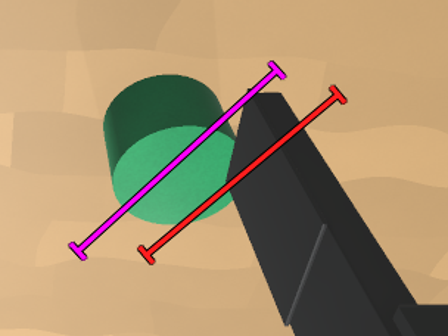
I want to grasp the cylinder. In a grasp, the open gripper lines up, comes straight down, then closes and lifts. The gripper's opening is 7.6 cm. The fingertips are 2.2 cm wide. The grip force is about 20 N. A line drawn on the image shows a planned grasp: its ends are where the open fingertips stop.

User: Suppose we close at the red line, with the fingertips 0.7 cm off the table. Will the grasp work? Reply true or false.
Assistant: false
